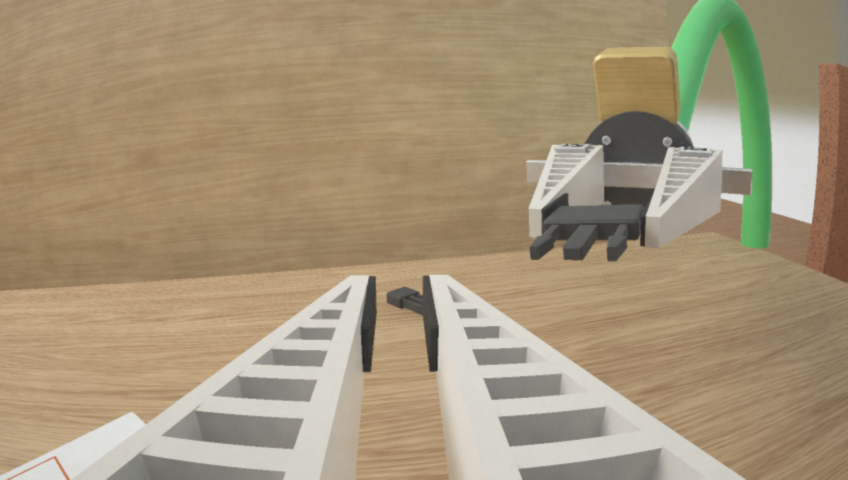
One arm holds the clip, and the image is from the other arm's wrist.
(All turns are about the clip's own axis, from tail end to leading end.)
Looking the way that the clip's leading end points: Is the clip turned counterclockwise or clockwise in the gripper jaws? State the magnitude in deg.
Clockwise, 4°

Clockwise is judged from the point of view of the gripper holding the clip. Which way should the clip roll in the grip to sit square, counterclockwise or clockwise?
Counterclockwise
